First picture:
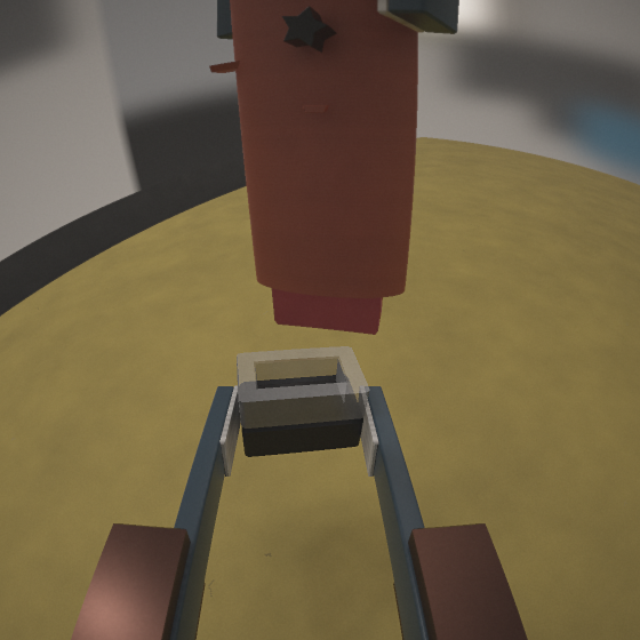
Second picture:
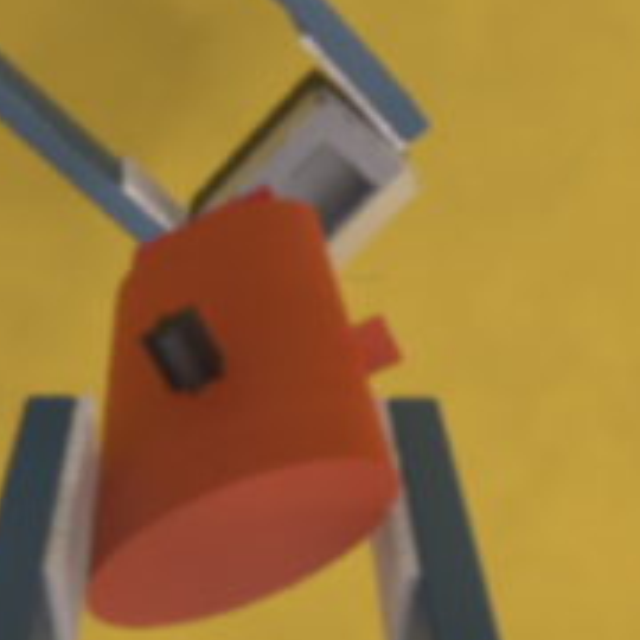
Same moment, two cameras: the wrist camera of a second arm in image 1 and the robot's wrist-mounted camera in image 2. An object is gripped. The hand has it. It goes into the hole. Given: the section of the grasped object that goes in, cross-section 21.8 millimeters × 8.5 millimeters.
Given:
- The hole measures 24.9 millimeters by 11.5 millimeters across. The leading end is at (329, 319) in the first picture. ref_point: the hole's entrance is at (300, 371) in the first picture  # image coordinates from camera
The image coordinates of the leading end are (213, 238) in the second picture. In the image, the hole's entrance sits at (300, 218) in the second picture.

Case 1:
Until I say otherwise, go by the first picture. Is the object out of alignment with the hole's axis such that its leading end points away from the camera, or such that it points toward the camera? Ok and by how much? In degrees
Away, 1 degree

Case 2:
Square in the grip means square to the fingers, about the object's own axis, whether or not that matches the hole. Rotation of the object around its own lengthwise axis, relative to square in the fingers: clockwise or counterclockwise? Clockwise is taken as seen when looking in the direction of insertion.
Counterclockwise

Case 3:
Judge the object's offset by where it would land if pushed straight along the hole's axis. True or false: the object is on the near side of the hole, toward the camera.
True

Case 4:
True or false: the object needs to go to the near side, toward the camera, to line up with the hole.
False

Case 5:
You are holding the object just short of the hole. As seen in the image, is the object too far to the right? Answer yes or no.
Yes

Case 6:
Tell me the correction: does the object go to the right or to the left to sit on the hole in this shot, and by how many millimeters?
To the left, 6.4 millimeters

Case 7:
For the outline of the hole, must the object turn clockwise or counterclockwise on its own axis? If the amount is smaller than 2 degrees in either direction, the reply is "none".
Counterclockwise

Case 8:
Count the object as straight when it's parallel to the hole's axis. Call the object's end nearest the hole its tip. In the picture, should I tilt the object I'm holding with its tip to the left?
Yes

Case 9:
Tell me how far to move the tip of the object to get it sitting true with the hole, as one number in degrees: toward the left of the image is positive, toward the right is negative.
4°

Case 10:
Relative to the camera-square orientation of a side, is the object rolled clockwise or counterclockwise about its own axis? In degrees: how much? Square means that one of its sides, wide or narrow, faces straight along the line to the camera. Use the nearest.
Clockwise, 11 degrees
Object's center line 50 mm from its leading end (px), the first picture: (324, 74)
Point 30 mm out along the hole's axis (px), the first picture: (303, 274)
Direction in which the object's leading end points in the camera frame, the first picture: [0.05, 0.72, 0.69]
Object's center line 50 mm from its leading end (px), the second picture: (226, 397)
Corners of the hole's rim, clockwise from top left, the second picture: (325, 144), (376, 187), (277, 289), (226, 249)
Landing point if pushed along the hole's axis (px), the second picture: (216, 176)
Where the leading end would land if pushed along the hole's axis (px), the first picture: (321, 407)

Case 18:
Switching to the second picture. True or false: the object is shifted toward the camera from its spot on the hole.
True

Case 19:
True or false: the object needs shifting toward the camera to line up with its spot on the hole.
False
